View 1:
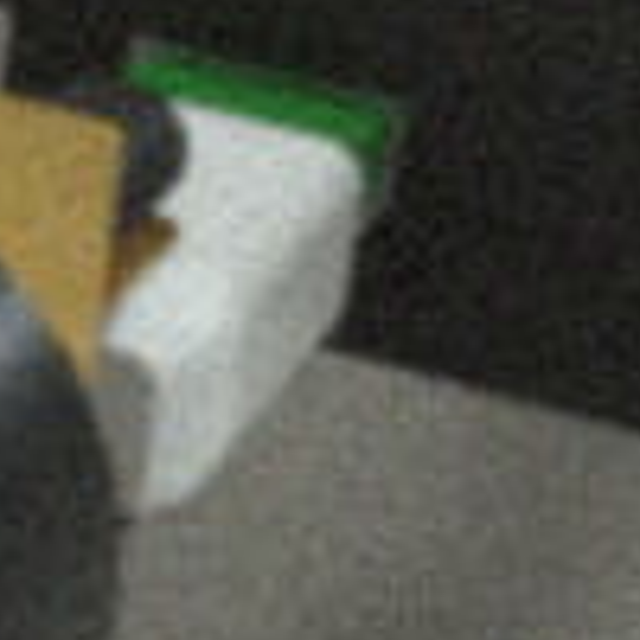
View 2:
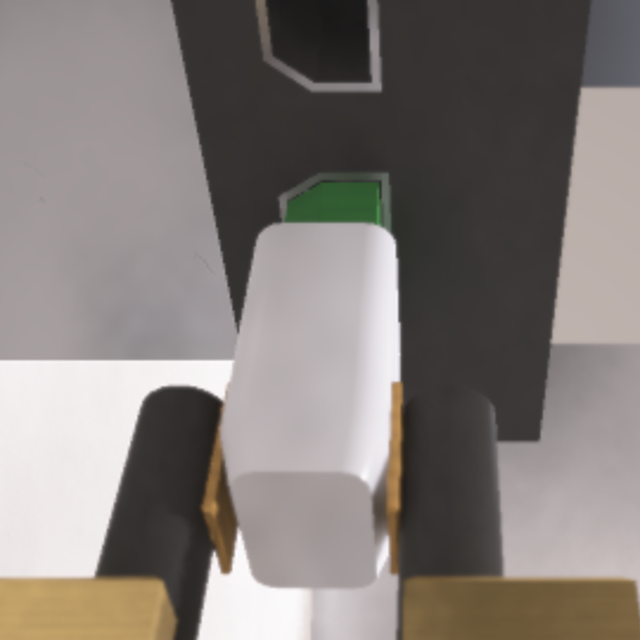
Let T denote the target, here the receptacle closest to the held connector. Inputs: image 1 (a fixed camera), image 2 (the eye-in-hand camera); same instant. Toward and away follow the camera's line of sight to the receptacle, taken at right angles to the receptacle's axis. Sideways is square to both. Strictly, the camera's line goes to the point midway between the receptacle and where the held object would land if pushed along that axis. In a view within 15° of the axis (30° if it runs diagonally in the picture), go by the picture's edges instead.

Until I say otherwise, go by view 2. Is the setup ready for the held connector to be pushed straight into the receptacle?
Yes. It's lined up and straight, so push it straight in.
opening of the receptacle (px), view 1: [256, 150]
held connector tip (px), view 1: [256, 151]
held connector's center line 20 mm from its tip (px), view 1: [168, 246]
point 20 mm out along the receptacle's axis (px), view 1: [168, 244]
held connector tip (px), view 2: [337, 246]
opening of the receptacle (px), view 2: [338, 246]
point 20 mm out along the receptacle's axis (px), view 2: [328, 341]
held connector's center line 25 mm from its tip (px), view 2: [325, 370]
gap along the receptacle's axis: 0.2 mm
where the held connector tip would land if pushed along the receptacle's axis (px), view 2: [338, 246]
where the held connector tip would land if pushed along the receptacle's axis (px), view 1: [256, 151]
